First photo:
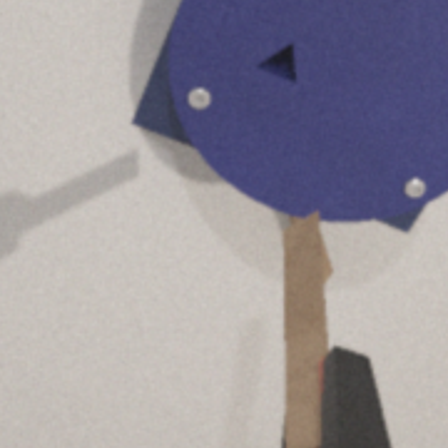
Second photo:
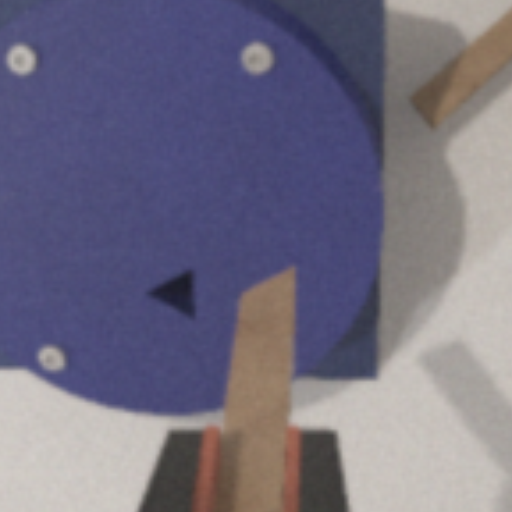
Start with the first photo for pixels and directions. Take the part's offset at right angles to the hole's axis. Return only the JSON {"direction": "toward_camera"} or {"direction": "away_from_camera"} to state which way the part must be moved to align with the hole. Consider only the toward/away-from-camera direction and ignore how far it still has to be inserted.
{"direction": "toward_camera"}
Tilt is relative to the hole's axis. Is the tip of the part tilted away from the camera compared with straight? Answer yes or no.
no
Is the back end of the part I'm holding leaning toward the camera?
No.
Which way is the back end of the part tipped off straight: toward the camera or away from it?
The back end is tipped away from the camera.
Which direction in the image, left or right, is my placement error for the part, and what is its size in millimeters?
Right, 6 mm
